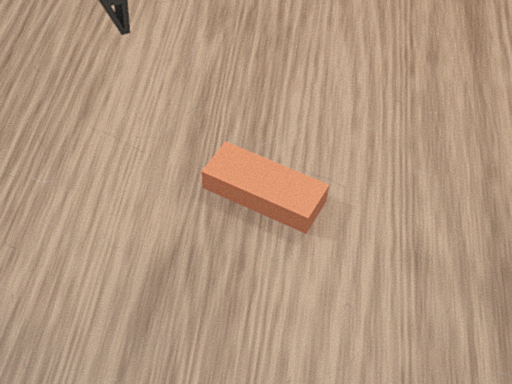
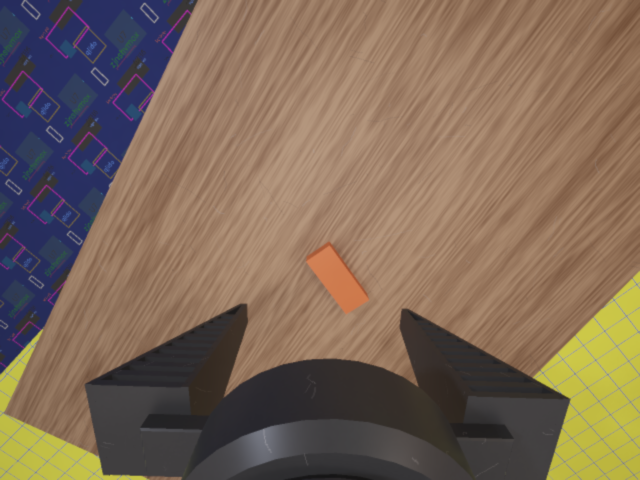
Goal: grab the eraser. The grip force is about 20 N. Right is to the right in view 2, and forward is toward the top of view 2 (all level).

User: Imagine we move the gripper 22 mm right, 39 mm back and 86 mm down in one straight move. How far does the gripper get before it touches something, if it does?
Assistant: All the way
